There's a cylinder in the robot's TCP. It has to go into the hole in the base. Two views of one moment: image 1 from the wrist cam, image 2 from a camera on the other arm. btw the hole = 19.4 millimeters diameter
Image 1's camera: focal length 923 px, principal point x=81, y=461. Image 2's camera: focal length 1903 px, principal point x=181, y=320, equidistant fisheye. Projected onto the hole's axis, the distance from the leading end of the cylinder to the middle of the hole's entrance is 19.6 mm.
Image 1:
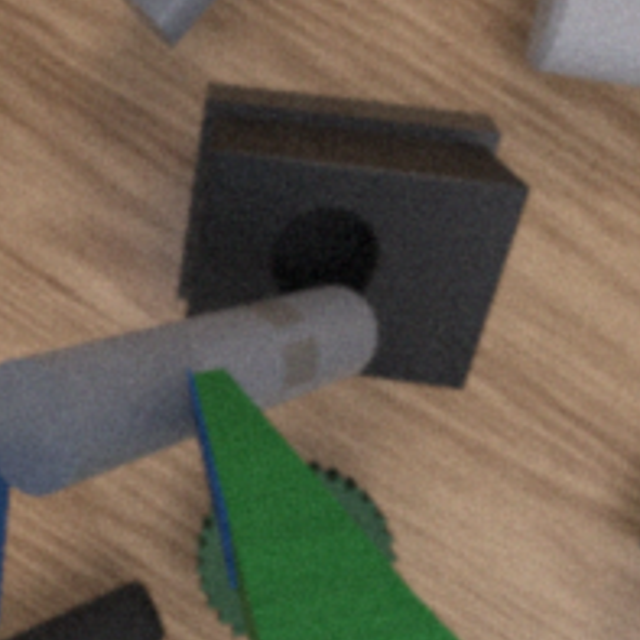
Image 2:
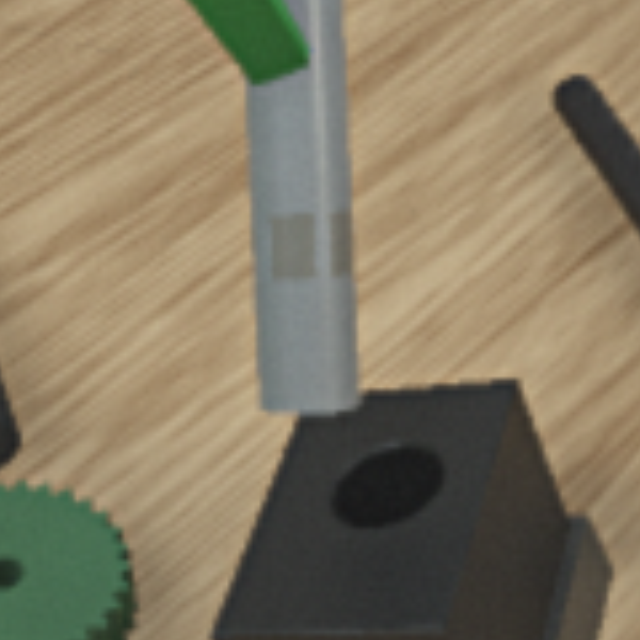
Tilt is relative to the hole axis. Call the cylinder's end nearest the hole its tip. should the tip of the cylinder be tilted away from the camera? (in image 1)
no
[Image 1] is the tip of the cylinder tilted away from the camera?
yes
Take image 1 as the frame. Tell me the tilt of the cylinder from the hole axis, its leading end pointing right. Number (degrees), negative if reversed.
27
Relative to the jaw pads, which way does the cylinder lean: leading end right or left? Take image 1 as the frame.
Right
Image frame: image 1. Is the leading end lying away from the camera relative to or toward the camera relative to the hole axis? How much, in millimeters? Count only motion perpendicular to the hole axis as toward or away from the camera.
Away, 6.5 mm
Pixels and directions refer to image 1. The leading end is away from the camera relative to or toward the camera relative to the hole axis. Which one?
Away
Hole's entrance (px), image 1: x=324, y=262
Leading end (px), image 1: x=332, y=333
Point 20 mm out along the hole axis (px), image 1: x=332, y=298
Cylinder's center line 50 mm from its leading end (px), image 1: x=165, y=385
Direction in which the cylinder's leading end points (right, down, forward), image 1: [0.65, -0.24, 0.72]
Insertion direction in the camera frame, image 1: [0.15, -0.50, 0.85]
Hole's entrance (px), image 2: x=386, y=483
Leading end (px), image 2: x=309, y=405
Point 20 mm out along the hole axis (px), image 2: x=347, y=395
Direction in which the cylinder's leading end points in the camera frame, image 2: [0.05, 0.99, 0.11]
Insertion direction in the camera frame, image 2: [0.37, 0.76, 0.54]
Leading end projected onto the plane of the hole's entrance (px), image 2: x=348, y=491
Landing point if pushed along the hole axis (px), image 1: x=324, y=295
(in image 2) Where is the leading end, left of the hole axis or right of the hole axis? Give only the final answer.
Left
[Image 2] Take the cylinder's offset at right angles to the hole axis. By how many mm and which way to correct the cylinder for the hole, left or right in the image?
6.3 mm right
